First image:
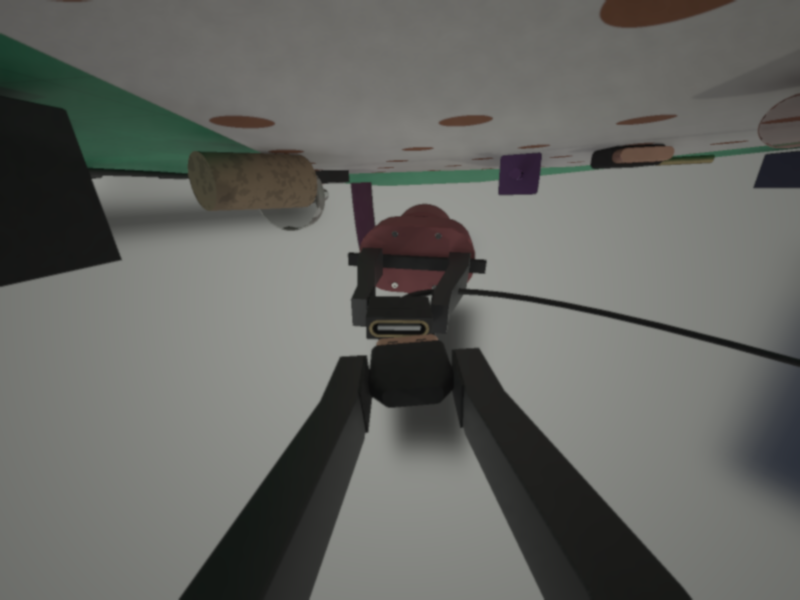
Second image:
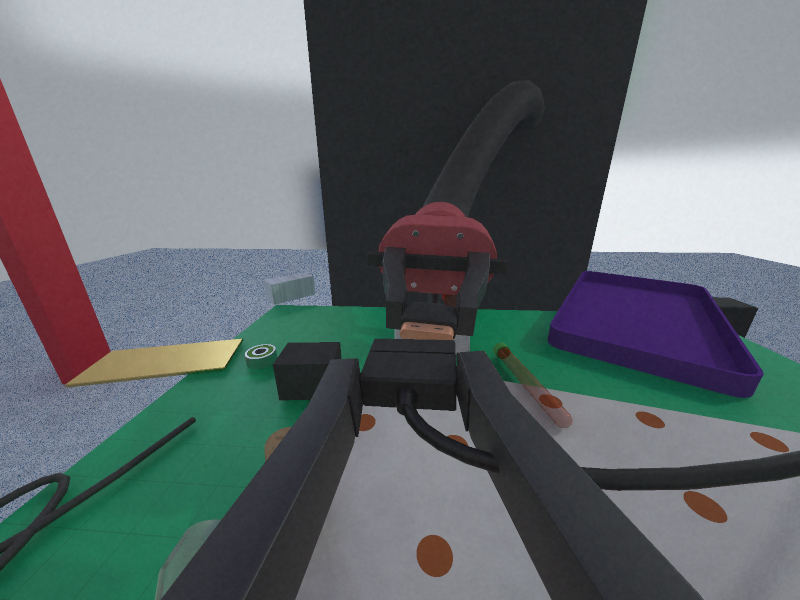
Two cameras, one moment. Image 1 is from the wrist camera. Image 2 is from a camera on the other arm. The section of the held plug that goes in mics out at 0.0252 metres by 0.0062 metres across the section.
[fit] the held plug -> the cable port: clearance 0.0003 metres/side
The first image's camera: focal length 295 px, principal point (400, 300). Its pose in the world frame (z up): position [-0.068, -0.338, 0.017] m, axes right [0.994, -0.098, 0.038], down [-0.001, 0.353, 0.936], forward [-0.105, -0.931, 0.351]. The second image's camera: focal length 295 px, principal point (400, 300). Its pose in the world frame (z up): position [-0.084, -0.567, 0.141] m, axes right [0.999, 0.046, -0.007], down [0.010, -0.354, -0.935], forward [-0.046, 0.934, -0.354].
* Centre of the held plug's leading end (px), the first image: (406, 343)
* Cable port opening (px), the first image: (399, 328)
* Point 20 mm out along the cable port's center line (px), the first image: (399, 354)
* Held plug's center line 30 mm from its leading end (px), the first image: (412, 393)
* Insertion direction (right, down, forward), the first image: [0.00, -0.43, 0.90]
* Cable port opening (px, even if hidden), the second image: (414, 352)
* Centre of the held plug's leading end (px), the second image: (425, 336)
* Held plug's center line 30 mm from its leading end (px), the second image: (431, 309)
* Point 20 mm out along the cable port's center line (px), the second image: (418, 326)
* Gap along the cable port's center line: 20.5 mm
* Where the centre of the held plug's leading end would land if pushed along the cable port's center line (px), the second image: (422, 364)
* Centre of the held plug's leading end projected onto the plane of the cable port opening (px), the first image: (405, 318)

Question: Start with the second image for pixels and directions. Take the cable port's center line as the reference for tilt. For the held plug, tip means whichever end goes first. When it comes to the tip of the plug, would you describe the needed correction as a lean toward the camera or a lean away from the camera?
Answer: Away

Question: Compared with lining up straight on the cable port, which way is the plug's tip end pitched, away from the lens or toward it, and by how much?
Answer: Toward the lens, 2°

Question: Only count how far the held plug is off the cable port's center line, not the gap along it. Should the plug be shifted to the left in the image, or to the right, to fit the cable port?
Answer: It should be shifted to the left.

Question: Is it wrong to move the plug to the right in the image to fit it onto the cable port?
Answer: Yes

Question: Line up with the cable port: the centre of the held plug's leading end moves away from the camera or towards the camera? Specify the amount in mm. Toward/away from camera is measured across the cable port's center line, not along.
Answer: Towards, 5.3 mm

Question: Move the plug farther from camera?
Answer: No

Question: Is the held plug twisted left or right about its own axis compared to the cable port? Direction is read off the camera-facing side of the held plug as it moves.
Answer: Right

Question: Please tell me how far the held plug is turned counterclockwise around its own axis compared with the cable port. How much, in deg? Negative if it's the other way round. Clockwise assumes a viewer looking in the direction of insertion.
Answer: +5

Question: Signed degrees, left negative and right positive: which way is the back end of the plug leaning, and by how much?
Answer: +2°

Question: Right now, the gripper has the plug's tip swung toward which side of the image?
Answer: Left
